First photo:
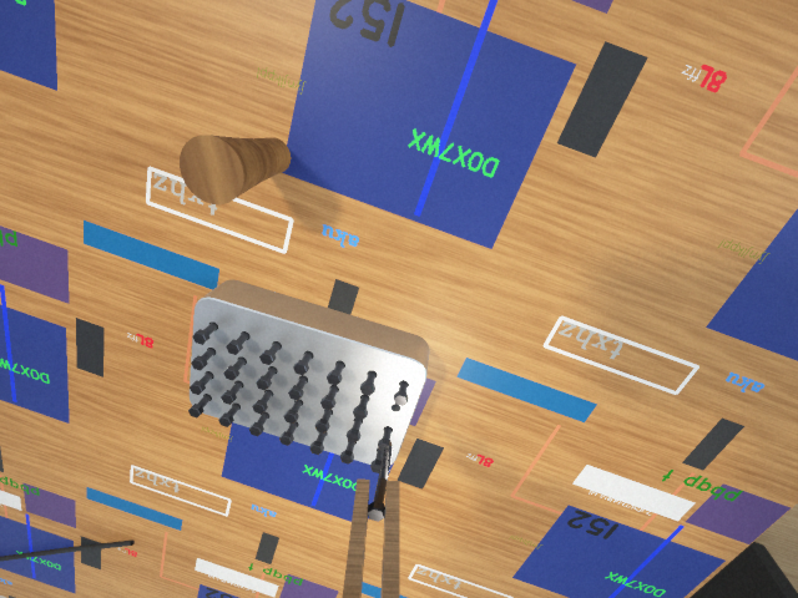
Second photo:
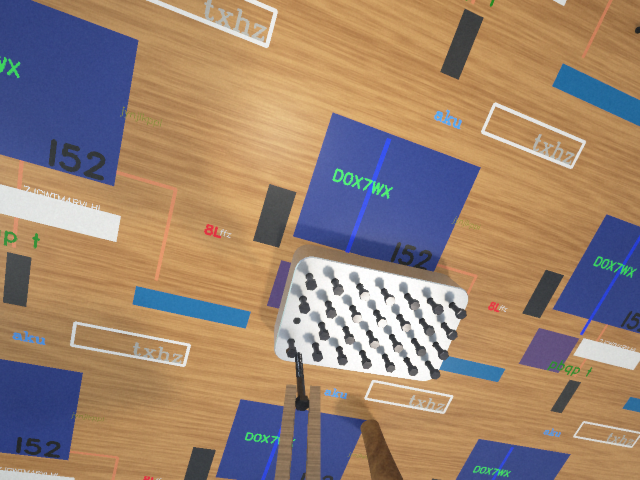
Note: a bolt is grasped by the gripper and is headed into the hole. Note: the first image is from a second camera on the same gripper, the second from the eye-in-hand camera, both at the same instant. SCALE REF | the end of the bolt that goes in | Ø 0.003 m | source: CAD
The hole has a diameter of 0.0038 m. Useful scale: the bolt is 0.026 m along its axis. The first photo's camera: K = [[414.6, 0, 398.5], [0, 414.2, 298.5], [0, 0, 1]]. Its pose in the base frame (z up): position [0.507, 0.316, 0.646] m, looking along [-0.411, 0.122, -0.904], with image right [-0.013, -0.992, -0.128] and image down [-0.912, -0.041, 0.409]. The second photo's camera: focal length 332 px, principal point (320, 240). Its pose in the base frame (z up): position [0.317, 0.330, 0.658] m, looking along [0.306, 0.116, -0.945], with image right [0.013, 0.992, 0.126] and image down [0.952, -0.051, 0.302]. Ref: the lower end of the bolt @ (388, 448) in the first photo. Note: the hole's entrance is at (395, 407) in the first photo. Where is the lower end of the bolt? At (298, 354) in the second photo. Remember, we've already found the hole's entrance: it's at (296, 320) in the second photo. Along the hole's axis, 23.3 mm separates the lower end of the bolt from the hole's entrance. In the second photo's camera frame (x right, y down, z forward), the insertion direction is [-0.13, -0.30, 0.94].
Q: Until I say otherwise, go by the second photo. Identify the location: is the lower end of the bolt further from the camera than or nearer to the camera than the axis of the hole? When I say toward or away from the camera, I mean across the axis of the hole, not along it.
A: Further

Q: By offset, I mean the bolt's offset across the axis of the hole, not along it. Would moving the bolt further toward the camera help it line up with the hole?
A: Yes

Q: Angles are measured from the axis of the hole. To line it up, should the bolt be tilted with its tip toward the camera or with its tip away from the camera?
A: Tilt it 2° with its tip away from the camera.

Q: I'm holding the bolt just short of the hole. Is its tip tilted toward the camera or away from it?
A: Toward the camera.
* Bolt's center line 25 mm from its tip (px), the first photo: (376, 511)
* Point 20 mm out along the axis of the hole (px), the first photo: (387, 445)
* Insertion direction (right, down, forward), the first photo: [0.13, -0.41, 0.90]
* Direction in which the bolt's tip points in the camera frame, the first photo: [0.11, -0.37, 0.92]
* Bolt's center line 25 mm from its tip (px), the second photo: (302, 403)
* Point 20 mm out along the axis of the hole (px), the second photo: (299, 346)
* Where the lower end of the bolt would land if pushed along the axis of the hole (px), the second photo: (295, 324)
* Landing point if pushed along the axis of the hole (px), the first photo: (397, 404)
